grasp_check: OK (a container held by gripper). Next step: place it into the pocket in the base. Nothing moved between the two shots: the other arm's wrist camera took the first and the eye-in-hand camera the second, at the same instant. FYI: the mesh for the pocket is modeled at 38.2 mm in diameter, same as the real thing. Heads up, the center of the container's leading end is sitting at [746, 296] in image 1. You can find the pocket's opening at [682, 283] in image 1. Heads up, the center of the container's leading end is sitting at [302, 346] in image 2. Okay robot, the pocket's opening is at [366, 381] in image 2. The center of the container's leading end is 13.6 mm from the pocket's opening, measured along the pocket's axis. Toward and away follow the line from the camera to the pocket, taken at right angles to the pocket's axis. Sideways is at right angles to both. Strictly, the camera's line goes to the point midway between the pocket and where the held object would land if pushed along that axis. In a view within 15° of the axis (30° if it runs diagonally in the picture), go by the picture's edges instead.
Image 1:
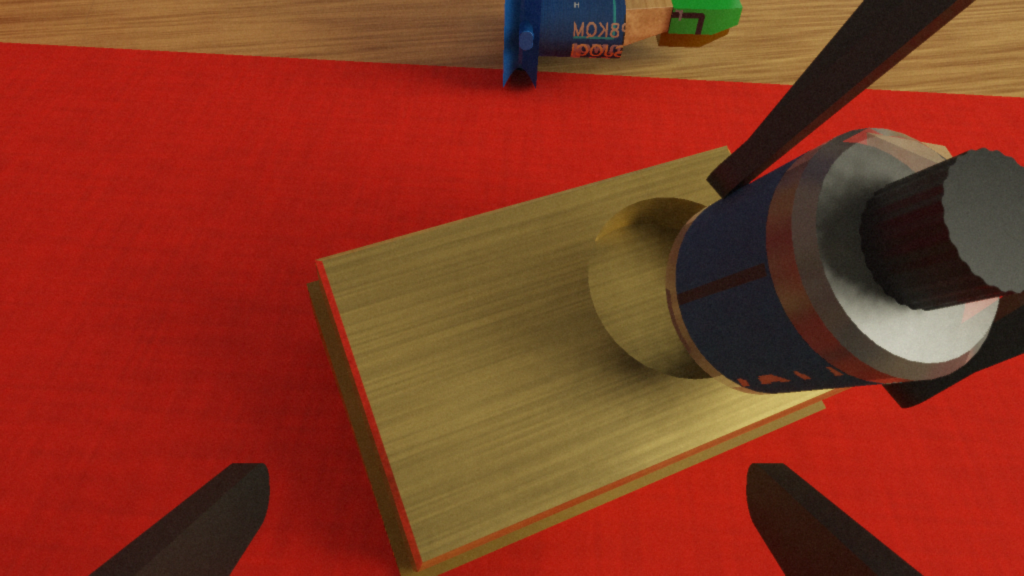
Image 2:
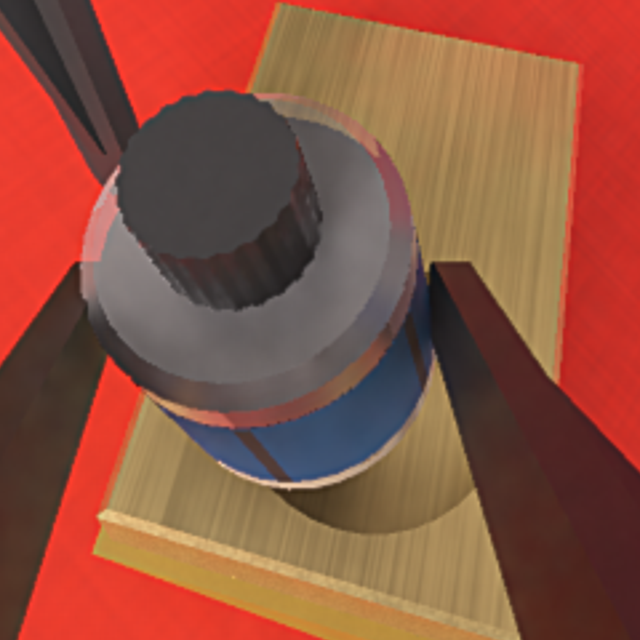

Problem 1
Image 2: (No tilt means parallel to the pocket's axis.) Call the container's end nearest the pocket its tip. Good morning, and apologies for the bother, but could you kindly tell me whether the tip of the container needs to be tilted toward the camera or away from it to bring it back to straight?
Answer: Toward
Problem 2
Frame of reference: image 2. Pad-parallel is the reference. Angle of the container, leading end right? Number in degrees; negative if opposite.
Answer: 11.8
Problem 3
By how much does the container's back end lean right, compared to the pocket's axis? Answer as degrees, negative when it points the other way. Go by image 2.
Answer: -11.4
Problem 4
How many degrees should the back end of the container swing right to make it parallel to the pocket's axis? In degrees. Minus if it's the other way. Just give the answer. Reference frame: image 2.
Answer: 11.4
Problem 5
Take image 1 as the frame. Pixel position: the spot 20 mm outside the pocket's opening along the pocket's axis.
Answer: [729, 240]
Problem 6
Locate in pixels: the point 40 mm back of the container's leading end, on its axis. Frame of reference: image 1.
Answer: [946, 235]
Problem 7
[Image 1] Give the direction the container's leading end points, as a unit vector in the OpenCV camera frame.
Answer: [-0.31, 0.20, 0.93]
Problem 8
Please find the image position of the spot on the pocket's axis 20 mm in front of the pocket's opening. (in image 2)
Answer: [378, 328]
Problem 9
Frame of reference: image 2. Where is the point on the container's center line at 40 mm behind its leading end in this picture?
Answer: [225, 204]
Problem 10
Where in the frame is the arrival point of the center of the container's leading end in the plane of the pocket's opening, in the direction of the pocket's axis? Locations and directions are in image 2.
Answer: [300, 380]
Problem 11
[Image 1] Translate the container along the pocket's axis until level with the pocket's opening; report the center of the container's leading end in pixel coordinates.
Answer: [712, 321]
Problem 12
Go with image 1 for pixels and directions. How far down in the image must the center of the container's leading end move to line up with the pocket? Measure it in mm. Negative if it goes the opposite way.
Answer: -9
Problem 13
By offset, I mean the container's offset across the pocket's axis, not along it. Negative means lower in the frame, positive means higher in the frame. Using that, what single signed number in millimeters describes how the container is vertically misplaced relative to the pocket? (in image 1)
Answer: -9 mm
